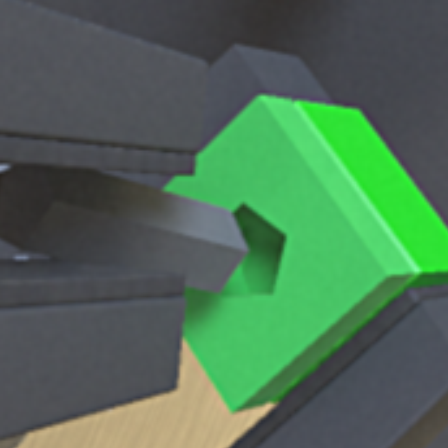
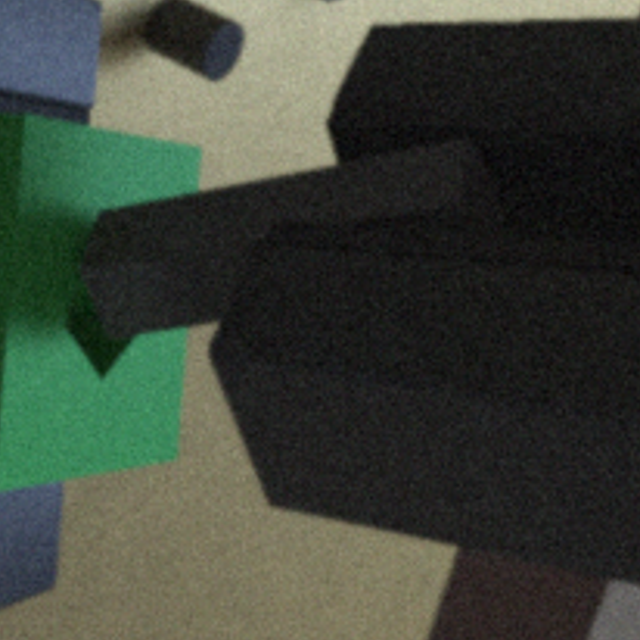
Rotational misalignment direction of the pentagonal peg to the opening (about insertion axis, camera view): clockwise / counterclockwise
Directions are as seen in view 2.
clockwise

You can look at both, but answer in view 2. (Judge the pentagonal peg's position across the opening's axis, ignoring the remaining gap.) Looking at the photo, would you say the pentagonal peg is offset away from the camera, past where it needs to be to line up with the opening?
No

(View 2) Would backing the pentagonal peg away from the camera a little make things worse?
No

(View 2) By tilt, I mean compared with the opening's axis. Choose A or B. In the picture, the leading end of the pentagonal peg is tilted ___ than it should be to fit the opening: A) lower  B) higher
A

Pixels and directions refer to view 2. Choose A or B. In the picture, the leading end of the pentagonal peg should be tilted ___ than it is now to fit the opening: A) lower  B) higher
B

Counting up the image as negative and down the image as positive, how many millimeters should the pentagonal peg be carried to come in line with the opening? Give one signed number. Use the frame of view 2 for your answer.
+1.9 mm

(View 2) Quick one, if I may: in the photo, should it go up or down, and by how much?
Down, 1.9 mm

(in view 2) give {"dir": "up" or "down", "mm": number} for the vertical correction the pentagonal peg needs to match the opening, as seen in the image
{"dir": "down", "mm": 1.9}
